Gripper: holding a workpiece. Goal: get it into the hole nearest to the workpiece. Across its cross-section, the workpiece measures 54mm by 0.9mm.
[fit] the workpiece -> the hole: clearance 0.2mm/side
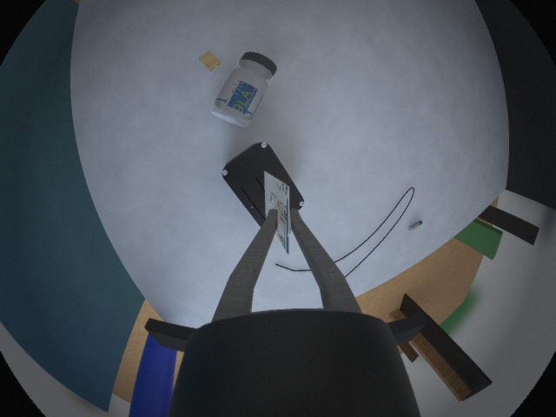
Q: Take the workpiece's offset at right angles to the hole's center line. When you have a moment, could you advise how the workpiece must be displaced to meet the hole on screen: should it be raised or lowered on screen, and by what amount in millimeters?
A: Lowered, 3.6 mm

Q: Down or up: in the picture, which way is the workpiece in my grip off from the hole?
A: up

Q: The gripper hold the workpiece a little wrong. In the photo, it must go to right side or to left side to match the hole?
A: Right side

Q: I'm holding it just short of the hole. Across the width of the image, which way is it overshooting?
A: To the left.

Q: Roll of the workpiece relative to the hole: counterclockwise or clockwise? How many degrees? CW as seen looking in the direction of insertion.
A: clockwise, 32 degrees

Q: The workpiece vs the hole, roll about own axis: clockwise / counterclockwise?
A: clockwise

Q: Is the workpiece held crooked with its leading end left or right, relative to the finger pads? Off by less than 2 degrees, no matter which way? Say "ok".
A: left

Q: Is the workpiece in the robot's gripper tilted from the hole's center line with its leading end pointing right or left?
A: left

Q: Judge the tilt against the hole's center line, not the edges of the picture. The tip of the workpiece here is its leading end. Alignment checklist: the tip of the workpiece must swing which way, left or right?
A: right
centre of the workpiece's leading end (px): (265, 194)
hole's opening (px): (268, 195)
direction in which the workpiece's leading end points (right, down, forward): [-0.26, -0.30, 0.92]
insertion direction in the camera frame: [-0.21, -0.31, 0.93]
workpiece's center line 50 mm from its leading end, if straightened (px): (273, 208)
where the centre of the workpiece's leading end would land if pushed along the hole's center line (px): (264, 193)
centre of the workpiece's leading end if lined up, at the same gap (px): (269, 197)
